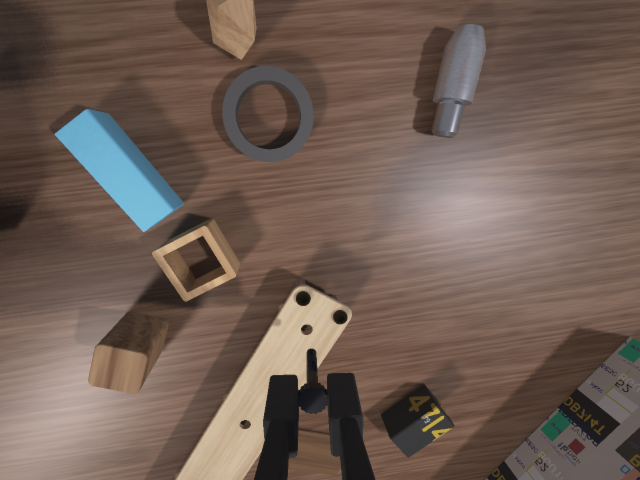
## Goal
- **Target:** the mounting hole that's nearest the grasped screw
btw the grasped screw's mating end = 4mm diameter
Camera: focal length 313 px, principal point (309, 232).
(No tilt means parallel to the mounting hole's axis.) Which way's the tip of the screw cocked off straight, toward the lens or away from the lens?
Away
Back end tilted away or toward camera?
toward
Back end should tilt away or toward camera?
away
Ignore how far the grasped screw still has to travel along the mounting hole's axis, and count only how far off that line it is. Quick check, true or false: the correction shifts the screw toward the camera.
False
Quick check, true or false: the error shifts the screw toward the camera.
True
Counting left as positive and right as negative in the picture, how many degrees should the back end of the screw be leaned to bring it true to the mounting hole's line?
-4°
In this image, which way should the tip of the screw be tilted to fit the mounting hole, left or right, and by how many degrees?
Left, 4 degrees
